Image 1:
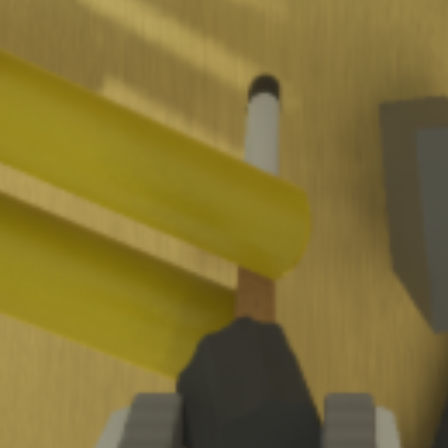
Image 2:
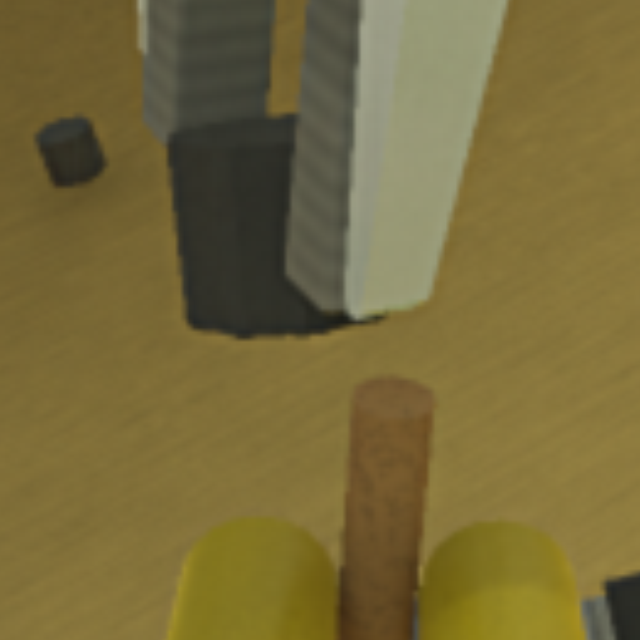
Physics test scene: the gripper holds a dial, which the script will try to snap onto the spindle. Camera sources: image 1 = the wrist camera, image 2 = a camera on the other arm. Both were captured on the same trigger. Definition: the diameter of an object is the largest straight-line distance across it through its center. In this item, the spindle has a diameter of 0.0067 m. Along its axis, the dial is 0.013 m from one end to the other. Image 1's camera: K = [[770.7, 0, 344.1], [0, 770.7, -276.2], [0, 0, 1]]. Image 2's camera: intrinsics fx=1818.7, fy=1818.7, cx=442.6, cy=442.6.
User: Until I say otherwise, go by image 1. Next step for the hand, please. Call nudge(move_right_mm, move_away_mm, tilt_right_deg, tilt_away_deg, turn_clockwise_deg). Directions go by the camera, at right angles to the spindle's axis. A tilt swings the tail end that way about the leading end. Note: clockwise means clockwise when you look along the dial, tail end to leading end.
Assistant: nudge(2.3, 10.4, -17, 1, 0)
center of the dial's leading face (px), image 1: (235, 376)
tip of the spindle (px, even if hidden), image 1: (252, 384)
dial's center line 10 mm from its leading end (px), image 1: (254, 443)
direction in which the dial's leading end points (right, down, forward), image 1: [-0.36, -0.01, 0.93]
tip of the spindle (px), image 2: (393, 397)
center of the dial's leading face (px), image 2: (294, 311)
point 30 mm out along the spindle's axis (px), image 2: (422, 39)
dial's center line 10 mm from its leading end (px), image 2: (281, 177)
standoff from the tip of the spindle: 10.9 mm
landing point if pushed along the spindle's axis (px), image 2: (288, 436)
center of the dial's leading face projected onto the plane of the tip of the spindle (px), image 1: (239, 313)
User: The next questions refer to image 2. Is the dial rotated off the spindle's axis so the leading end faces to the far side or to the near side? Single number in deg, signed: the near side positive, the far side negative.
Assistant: 14
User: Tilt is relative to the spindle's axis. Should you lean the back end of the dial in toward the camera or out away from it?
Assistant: toward
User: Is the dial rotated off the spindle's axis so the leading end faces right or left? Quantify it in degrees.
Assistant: right, 8 degrees
